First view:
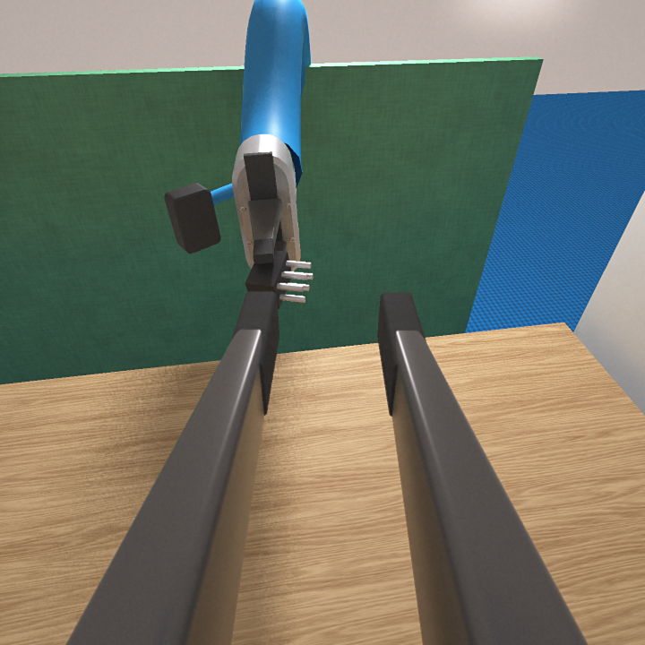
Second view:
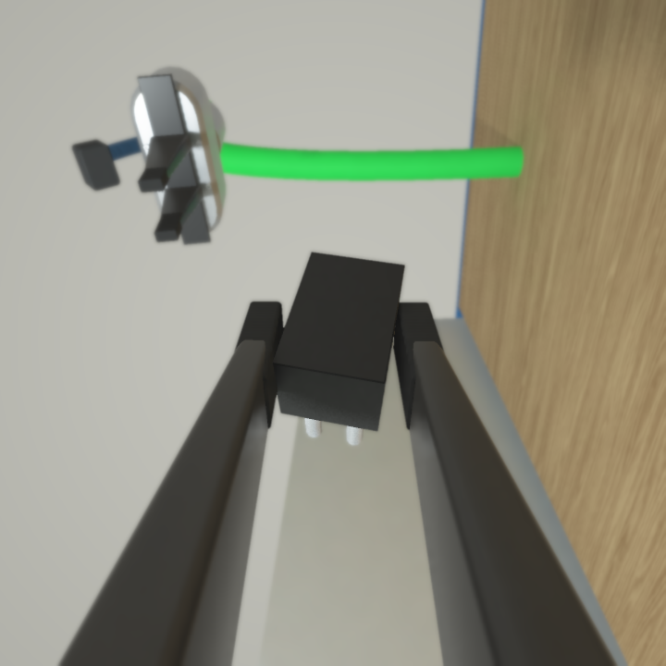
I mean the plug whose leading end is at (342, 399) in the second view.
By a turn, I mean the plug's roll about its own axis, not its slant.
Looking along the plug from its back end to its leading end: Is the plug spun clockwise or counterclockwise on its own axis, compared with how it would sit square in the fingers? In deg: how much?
11 degrees clockwise
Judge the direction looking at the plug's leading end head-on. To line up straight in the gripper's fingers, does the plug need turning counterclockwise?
No
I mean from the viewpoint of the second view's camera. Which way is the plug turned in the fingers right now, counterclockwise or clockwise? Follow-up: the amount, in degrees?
11 degrees clockwise
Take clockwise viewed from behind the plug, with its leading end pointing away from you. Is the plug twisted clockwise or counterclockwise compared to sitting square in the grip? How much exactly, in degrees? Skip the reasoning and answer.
11 degrees clockwise
